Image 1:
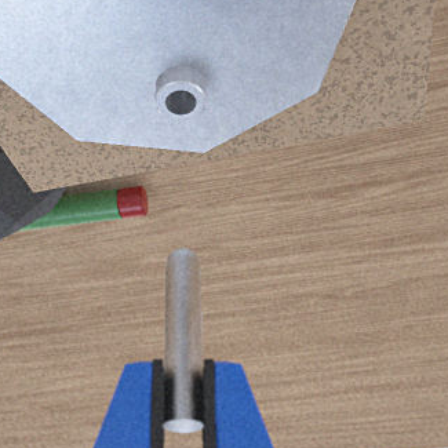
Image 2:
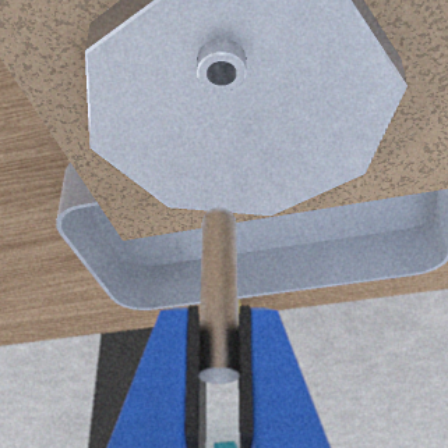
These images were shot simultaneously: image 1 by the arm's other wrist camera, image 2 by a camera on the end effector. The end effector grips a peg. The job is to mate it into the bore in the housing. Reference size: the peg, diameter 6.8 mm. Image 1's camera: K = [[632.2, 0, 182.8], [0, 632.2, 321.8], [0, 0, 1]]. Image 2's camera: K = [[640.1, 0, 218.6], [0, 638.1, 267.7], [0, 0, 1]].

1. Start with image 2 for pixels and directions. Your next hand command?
Shift the peg 0.6 mm right. Then slide it straight in.
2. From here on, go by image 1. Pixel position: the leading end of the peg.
(183, 251)
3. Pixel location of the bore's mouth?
(180, 102)
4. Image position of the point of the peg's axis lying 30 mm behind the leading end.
(183, 395)
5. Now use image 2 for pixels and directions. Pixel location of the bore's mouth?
(221, 73)
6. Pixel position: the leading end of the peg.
(219, 210)
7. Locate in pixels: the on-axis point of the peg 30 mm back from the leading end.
(219, 346)
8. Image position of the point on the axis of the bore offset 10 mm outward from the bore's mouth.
(221, 103)
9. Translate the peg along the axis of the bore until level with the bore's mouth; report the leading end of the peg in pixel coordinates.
(219, 73)
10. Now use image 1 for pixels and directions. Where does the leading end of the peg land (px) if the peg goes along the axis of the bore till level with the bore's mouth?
(183, 102)
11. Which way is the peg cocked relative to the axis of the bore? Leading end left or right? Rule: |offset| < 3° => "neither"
neither
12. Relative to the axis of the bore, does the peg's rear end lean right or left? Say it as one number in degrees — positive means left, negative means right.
0
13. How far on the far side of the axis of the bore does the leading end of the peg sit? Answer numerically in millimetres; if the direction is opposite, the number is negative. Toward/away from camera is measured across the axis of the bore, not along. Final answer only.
-0.1
